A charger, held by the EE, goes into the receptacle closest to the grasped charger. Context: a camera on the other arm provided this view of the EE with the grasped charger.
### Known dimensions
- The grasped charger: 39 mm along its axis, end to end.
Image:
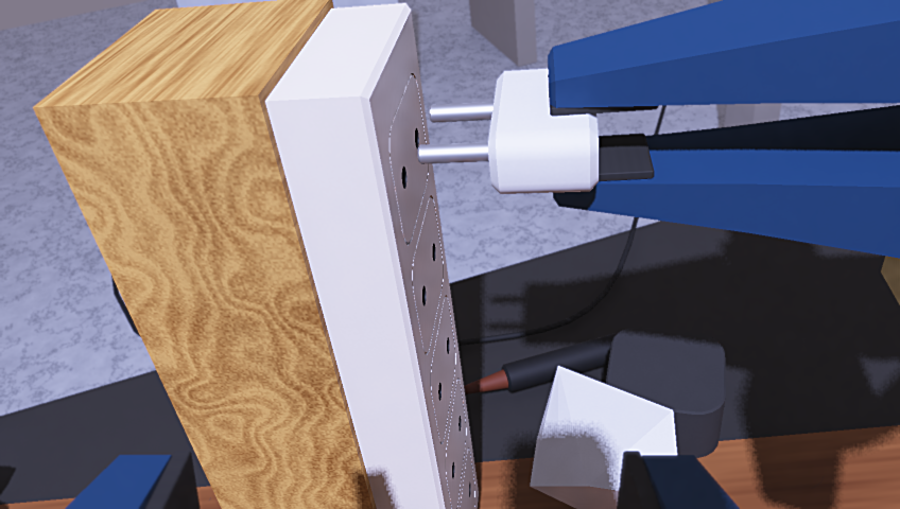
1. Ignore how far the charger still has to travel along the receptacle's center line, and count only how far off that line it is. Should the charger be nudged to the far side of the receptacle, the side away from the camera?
Yes
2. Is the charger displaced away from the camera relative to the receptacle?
No
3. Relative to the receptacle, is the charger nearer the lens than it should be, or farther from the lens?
Nearer
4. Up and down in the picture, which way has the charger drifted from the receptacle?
Up
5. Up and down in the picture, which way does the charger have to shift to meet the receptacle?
Down
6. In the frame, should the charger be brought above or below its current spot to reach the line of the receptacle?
Below
